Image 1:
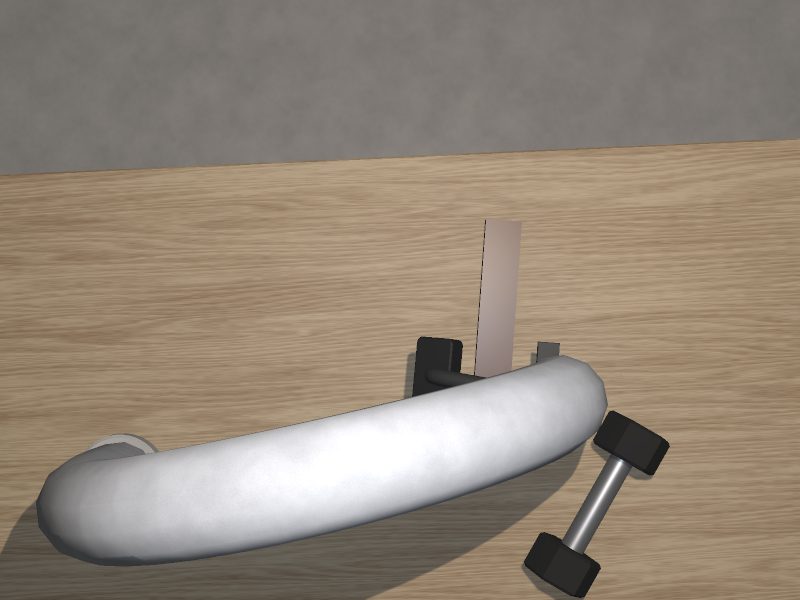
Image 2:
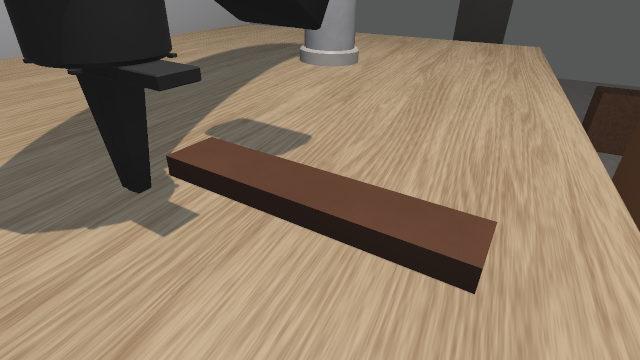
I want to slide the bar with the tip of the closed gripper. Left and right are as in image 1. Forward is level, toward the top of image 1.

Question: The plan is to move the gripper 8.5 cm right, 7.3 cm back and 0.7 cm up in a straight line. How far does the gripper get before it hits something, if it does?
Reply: About 6.4 cm
